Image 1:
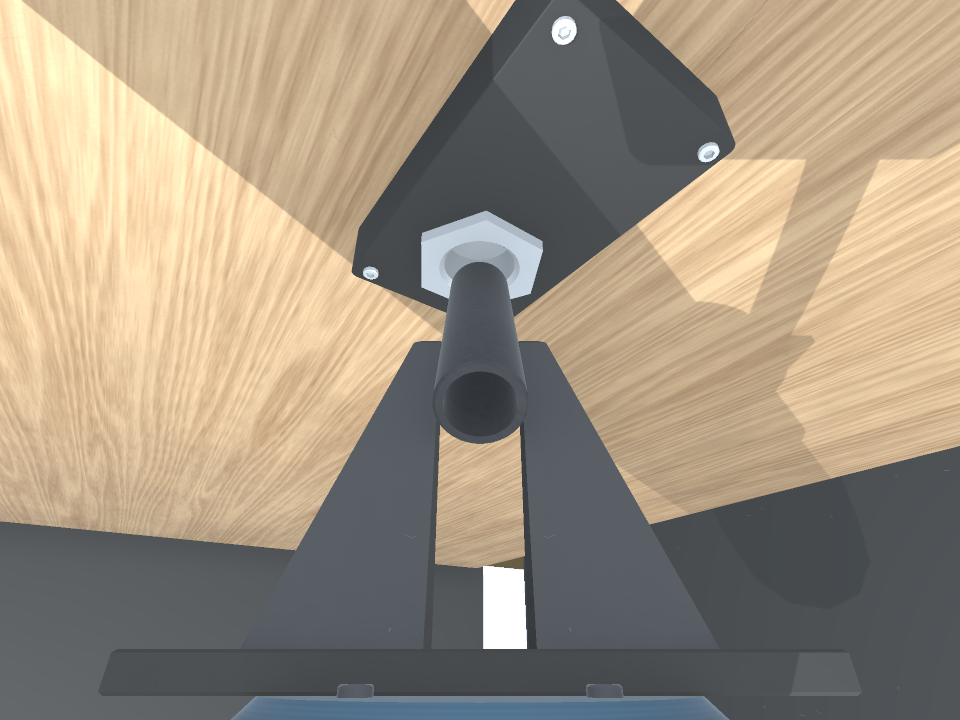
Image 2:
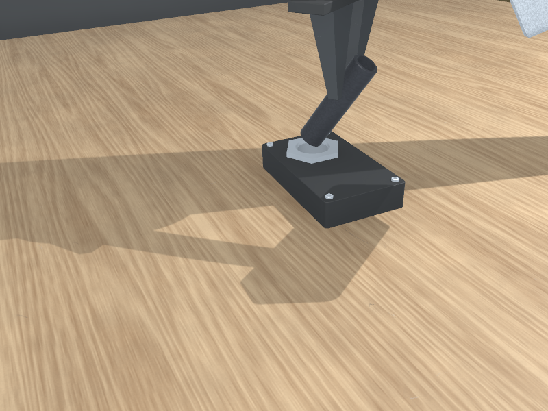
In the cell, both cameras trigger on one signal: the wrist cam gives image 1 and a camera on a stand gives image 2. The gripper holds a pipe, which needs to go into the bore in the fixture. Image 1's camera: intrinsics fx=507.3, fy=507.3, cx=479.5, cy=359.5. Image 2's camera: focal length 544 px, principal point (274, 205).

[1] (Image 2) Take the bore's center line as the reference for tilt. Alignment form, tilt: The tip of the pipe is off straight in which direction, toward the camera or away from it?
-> The tip is off straight by 17° away from the camera.
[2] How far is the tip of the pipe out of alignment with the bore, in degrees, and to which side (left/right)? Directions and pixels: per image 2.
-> 30 degrees, left
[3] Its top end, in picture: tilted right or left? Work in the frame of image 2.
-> right
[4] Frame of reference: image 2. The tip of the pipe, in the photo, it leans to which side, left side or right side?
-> left
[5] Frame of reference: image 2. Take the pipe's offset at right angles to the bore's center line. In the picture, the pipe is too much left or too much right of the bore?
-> Too much left
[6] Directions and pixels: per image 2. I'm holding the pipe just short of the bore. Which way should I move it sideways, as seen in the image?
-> Right.
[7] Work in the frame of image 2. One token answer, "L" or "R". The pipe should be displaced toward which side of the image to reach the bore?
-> R
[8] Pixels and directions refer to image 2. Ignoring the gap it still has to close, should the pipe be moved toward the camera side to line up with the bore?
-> Yes
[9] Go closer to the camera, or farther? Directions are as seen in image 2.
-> Closer.
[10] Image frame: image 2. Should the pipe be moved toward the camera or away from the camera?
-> toward the camera
